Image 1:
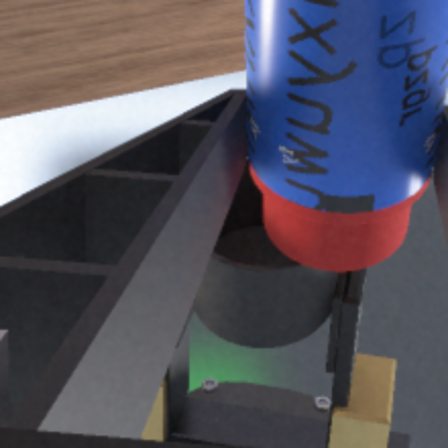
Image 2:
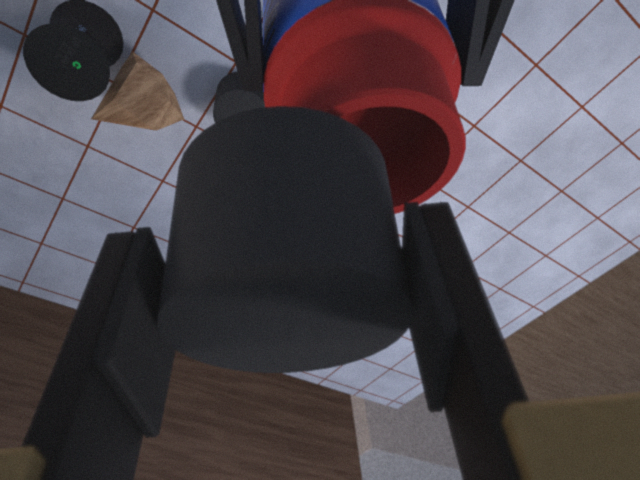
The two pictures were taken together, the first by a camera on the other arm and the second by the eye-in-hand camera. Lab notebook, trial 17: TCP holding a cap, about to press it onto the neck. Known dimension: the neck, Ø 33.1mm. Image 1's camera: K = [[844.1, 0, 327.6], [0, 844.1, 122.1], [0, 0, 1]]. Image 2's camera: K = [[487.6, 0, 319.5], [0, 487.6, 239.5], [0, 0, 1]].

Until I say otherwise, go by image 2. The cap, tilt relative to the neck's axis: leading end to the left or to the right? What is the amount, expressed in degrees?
0.4° right
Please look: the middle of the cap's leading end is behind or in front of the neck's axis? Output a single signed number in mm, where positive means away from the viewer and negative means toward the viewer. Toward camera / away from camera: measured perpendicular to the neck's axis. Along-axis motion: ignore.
0.8
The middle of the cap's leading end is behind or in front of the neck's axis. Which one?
Behind
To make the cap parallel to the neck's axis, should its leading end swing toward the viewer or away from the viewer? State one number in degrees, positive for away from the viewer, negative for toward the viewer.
0.0
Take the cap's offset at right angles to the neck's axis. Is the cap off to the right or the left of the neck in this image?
The left
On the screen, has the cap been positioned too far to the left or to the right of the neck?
It has been positioned too far to the left.
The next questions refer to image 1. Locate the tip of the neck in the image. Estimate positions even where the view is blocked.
(335, 217)
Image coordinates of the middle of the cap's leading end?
(265, 209)
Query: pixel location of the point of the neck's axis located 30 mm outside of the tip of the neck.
(329, 301)
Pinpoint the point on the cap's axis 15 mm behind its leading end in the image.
(264, 252)
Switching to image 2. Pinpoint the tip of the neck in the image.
(374, 165)
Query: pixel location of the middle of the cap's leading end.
(284, 186)
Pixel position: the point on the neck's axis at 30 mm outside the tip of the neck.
(402, 315)
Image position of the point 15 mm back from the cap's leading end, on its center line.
(286, 255)
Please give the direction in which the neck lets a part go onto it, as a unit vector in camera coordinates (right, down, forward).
[-0.07, -0.82, 0.57]
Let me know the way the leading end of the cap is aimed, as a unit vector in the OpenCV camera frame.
[-0.06, -0.82, 0.57]
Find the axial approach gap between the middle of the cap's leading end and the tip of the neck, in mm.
1.8
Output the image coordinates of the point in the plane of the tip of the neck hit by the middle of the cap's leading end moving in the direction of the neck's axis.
(283, 179)
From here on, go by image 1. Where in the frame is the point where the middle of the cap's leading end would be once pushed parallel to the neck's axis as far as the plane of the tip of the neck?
(265, 203)
